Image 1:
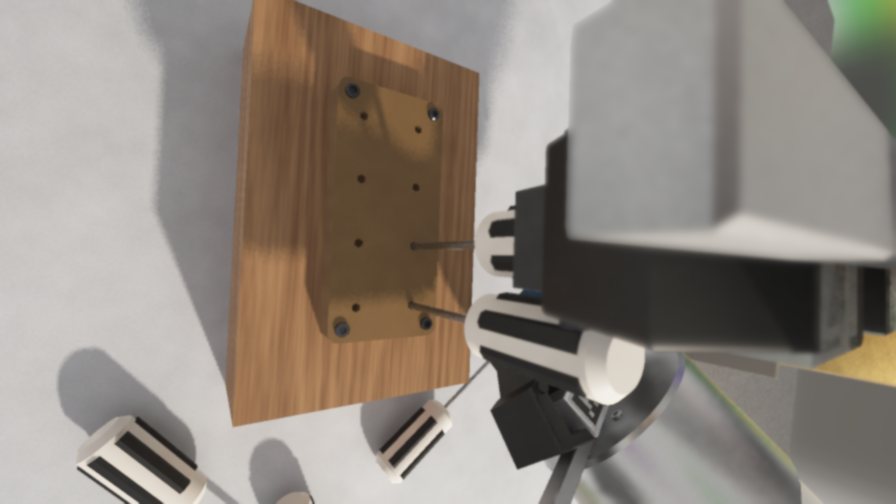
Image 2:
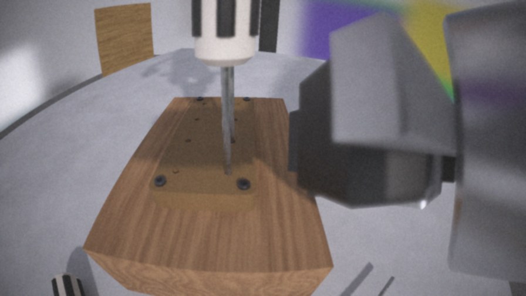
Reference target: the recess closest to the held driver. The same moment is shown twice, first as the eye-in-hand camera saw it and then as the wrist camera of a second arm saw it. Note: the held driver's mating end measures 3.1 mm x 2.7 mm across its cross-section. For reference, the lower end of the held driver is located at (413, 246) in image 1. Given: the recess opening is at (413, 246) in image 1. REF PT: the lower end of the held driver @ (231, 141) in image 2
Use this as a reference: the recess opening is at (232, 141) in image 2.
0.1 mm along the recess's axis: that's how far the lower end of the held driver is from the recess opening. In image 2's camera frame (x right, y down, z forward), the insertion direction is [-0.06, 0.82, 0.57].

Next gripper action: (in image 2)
It's lined up and straight, so push it straight in.
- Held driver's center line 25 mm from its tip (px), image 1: (444, 245)
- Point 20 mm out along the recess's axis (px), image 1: (437, 245)
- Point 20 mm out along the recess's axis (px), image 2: (231, 109)
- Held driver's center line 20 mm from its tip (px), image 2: (231, 108)
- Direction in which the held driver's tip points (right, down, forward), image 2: [-0.06, 0.82, 0.57]
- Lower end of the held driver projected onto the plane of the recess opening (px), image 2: (231, 141)
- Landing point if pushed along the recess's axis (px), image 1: (413, 246)
